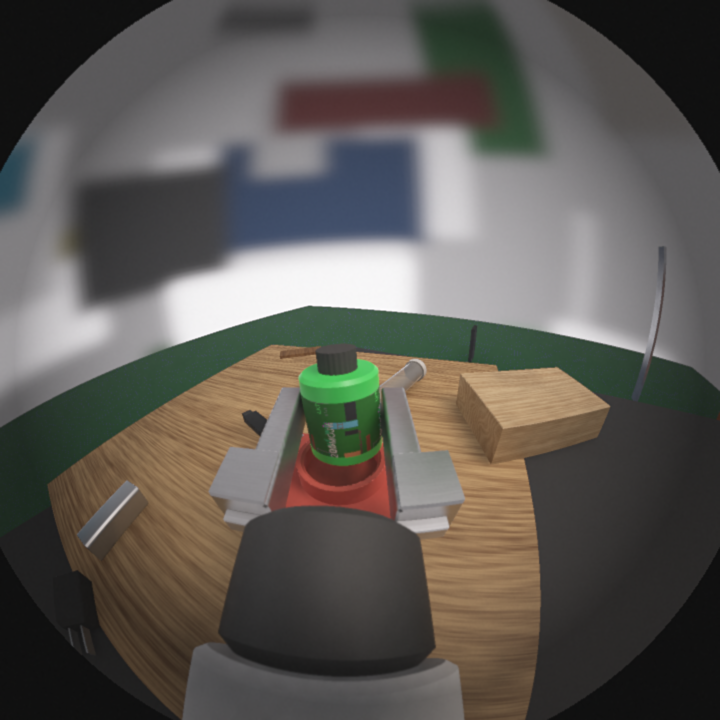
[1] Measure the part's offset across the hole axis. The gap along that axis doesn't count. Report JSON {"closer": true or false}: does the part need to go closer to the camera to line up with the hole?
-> {"closer": false}
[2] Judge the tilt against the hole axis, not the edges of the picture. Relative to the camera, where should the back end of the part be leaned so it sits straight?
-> Toward the camera
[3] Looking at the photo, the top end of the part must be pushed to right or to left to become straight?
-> right
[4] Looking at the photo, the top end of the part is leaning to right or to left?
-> left
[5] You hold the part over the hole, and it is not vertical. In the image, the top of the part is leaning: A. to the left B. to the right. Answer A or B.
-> A
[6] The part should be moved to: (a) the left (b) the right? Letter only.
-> a
